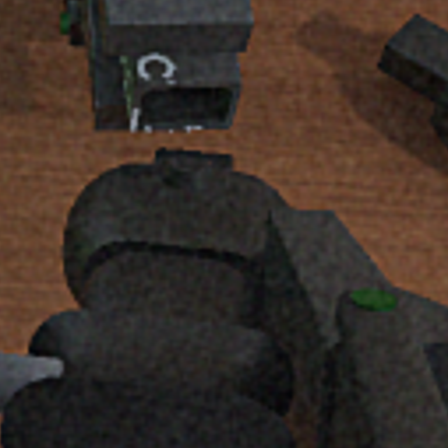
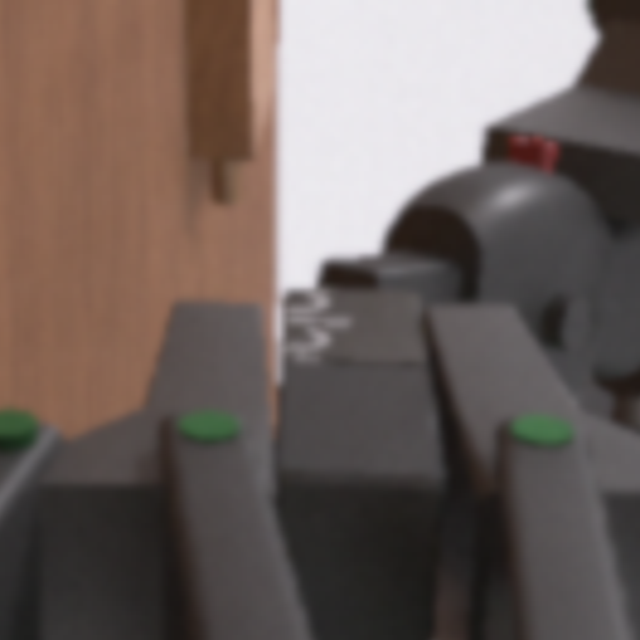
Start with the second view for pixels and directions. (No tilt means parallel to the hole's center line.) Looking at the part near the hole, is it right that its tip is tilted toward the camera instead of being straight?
Yes
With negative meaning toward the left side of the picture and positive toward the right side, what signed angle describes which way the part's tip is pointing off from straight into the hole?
-34°
